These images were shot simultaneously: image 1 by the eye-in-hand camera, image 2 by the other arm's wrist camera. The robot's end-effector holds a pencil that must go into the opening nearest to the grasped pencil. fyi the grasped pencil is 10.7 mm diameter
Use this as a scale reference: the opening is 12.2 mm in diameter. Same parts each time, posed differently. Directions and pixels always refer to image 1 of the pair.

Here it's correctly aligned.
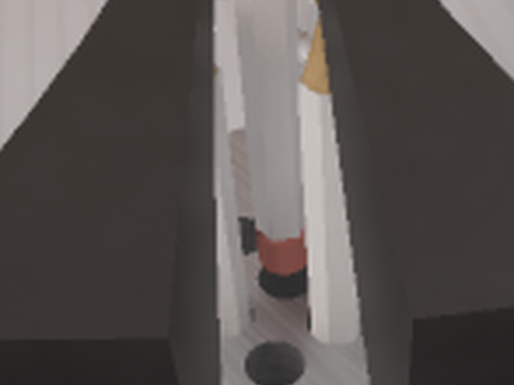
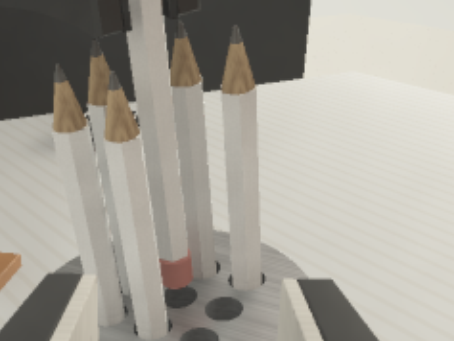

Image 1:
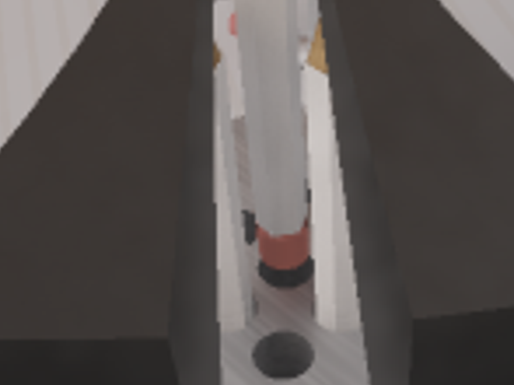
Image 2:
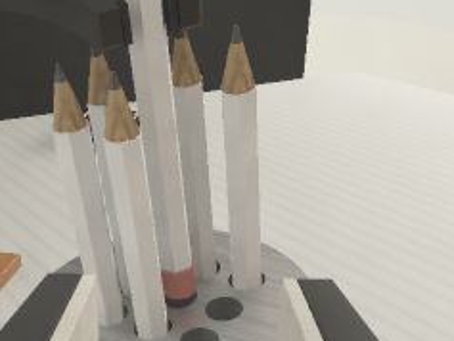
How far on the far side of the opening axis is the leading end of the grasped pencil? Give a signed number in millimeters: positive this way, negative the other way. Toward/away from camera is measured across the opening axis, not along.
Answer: 1
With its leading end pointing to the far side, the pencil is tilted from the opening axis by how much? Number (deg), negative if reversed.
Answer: 1
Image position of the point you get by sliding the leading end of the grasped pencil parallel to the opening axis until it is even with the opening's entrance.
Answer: [285, 262]

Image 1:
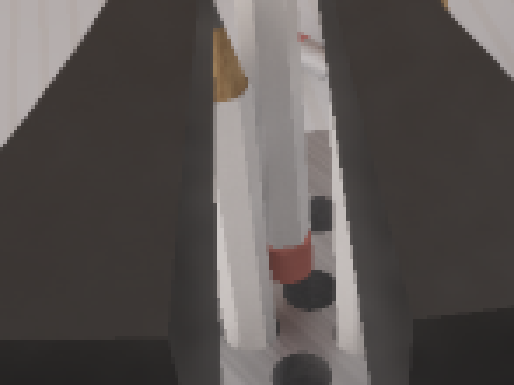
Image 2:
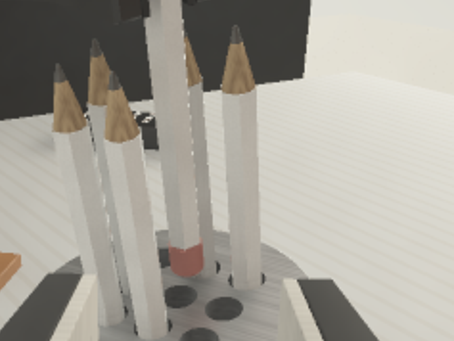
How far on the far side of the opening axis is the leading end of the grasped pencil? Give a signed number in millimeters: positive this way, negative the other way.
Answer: -1
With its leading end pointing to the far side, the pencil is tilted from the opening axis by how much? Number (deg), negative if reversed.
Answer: -1
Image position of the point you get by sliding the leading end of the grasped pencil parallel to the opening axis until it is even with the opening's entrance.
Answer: [290, 294]

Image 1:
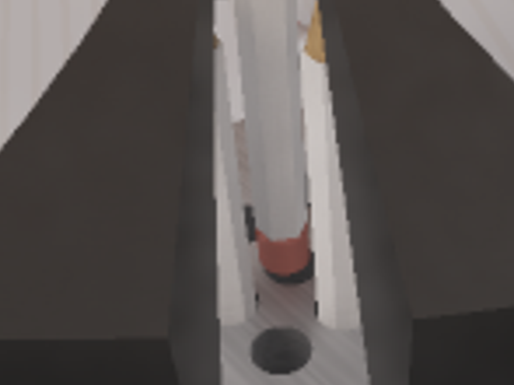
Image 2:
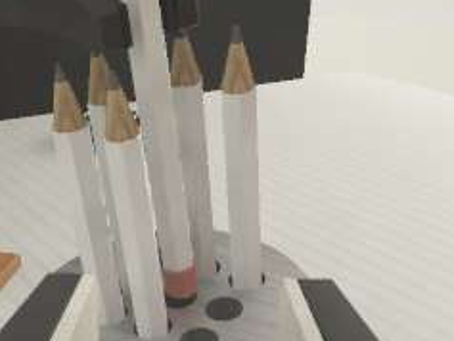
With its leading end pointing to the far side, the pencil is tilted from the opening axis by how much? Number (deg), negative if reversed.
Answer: 1
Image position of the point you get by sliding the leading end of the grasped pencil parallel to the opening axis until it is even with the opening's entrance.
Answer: [284, 264]

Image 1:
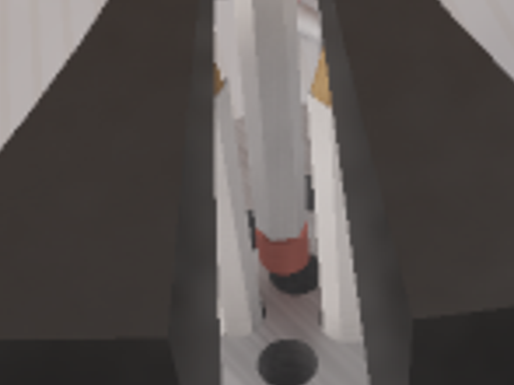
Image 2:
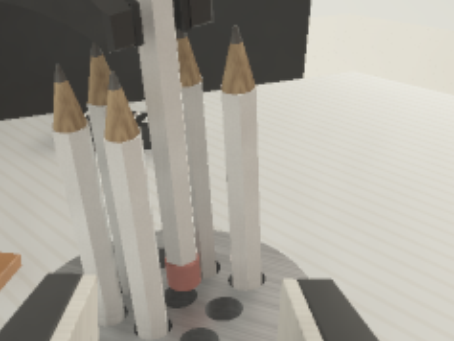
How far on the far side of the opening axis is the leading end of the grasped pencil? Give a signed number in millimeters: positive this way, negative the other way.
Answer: 0
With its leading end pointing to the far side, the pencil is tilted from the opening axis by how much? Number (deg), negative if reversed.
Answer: -3
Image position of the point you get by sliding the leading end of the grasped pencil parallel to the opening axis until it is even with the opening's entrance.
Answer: [285, 272]
